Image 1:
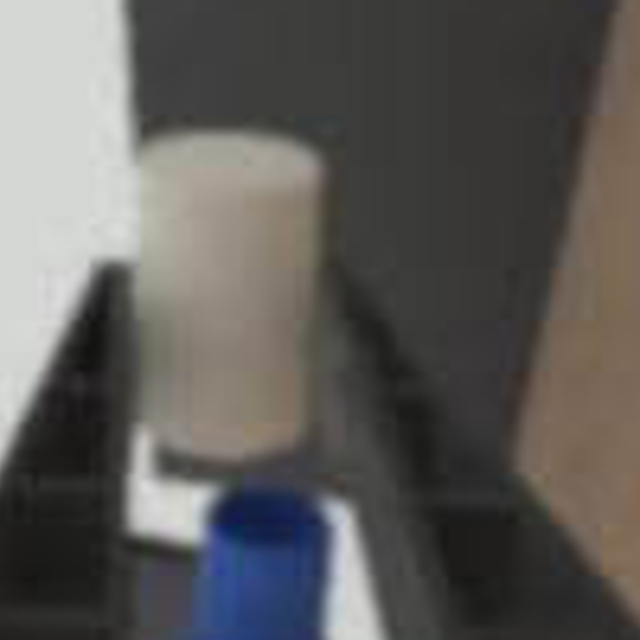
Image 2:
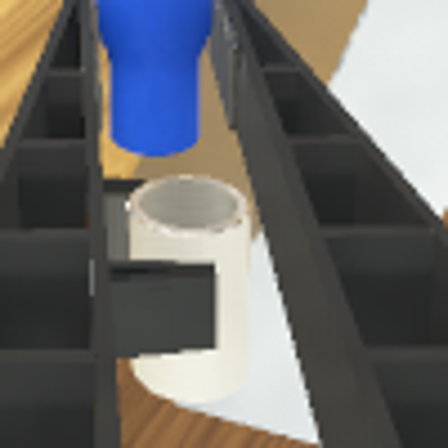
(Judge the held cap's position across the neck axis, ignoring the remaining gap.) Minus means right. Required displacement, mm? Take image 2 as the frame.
5.3 mm
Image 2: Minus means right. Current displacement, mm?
-5.3 mm
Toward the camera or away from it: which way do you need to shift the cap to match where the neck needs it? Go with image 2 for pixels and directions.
Away
